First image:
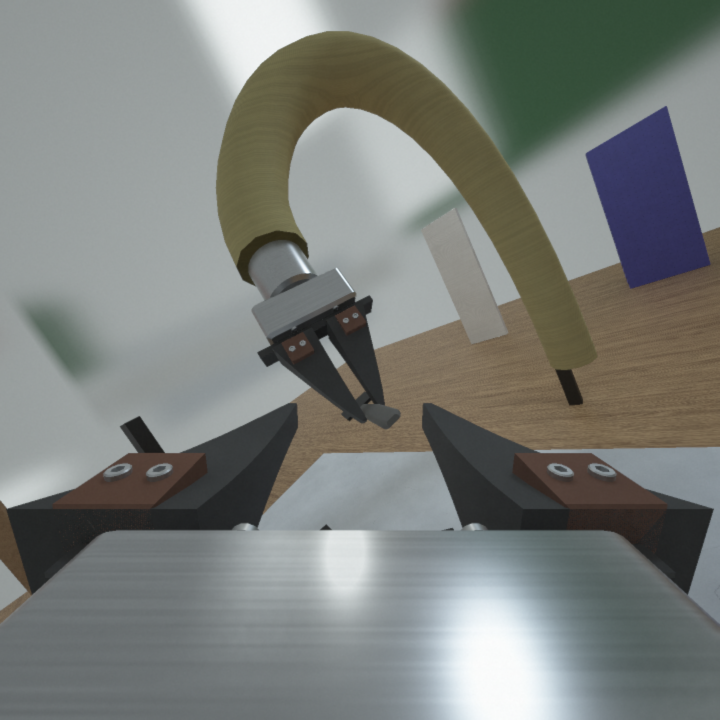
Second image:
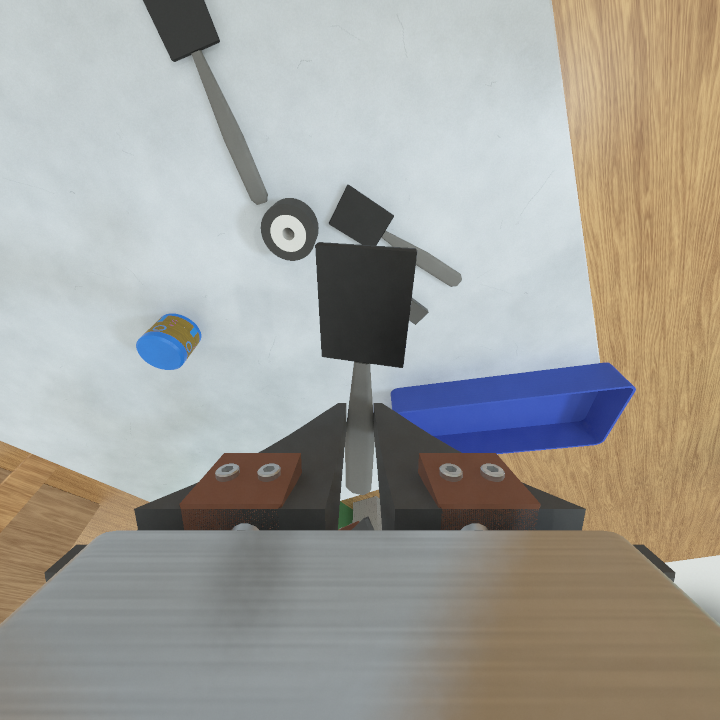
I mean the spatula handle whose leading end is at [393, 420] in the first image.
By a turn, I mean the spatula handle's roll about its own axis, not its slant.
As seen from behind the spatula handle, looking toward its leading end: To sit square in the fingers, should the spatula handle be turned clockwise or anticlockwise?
anticlockwise
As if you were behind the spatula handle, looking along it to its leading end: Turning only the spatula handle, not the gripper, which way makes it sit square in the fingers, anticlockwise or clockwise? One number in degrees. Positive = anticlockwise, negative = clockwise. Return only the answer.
13
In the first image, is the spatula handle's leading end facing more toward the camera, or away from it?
toward
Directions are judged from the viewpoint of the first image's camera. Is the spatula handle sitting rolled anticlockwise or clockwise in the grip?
anticlockwise
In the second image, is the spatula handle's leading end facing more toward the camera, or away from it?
away
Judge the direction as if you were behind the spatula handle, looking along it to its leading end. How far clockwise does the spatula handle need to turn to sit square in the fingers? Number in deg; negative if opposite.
-13
